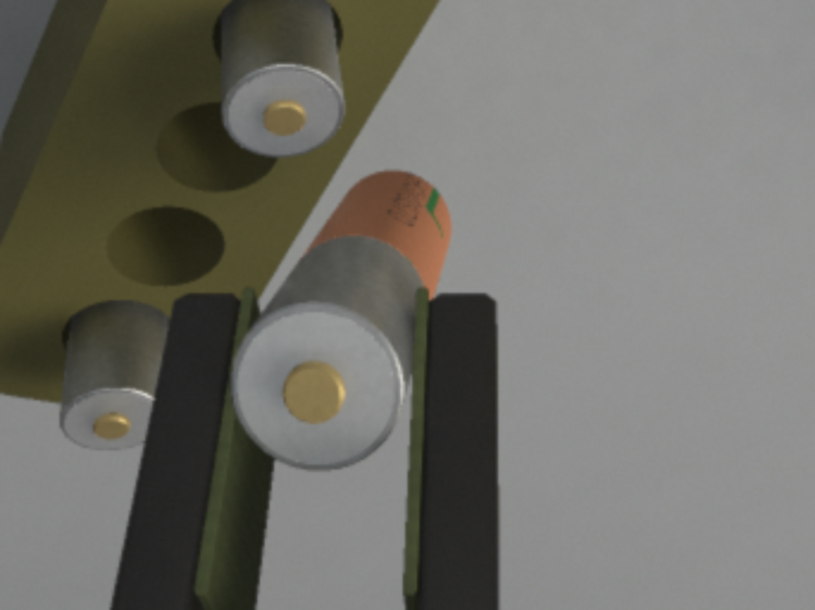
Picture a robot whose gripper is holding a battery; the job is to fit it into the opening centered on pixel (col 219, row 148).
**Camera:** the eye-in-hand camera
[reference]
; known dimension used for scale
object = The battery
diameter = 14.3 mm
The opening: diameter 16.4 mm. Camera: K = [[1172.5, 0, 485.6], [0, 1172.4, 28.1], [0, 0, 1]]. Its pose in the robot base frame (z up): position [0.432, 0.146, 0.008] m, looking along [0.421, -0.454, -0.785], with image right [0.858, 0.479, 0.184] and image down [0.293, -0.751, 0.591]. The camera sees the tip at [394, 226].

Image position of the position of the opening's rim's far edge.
[225, 191]
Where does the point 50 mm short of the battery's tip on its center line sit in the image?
[315, 388]
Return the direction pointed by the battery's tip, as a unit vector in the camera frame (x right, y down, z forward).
[0.05, -0.10, 0.99]
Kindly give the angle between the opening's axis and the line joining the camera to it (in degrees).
42°
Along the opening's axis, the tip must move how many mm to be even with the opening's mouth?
20.6 mm
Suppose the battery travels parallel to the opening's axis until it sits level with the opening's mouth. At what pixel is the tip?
[375, 117]
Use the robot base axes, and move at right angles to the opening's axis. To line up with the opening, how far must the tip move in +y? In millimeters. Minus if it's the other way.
-12.3
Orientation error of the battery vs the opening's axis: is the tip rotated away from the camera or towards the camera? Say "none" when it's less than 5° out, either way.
Away
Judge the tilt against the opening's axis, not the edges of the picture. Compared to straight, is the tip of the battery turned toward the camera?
No
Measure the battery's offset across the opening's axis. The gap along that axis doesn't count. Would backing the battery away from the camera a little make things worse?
No
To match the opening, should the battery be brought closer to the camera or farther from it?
Farther
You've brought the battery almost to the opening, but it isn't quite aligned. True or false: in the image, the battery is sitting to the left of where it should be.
False
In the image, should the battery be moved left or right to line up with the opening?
Left
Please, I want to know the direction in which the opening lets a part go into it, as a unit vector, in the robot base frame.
[0.00, 0.00, -1.00]
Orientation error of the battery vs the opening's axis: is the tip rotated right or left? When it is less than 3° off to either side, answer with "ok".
Right
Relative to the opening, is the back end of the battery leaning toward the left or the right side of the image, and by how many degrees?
Toward the left side, 13 degrees
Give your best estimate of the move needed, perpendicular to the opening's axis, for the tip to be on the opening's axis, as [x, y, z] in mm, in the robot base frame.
[-17.7, -12.3, 0.0]
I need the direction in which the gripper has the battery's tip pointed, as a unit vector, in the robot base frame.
[0.43, -0.35, -0.83]
